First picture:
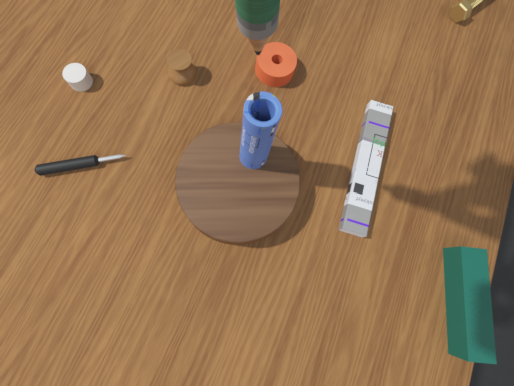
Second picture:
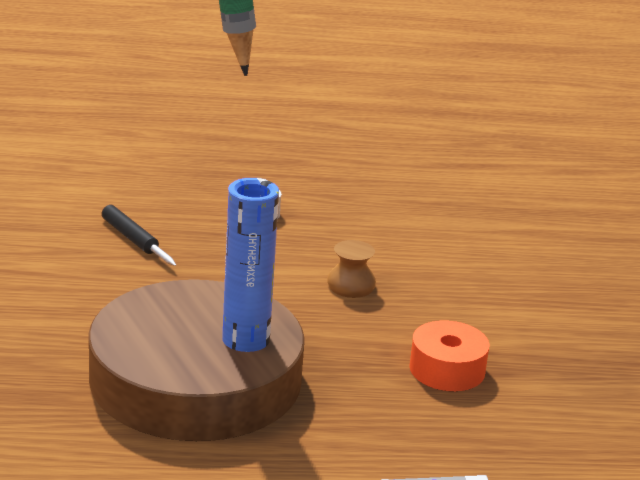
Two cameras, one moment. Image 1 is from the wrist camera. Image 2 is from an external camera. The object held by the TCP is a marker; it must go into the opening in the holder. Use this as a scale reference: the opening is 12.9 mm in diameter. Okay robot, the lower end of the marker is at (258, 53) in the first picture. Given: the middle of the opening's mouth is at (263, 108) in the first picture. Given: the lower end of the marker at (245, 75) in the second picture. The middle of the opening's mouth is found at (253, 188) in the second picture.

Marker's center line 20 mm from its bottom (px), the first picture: (257, 17)
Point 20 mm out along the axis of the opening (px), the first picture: (268, 86)
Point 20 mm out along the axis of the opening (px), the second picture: (256, 141)
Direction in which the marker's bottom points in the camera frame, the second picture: [0.10, 0.89, 0.45]
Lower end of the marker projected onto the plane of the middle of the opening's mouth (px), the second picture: (240, 182)
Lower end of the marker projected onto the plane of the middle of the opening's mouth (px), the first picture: (250, 113)
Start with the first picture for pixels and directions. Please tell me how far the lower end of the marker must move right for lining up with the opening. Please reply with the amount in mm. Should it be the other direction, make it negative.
+6
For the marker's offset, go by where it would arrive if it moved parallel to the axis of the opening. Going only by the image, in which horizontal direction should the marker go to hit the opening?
Rightward
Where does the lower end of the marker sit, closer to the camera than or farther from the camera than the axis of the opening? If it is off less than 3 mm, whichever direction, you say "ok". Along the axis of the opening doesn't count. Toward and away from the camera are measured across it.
Closer
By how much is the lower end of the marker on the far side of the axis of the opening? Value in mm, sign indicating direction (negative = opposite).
-4
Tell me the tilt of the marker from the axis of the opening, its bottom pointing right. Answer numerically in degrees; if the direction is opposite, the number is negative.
+4
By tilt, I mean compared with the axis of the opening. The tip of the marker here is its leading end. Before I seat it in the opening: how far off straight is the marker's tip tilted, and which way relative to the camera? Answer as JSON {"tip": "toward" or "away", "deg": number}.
{"tip": "away", "deg": 9}
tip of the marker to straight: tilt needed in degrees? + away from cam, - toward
-9°
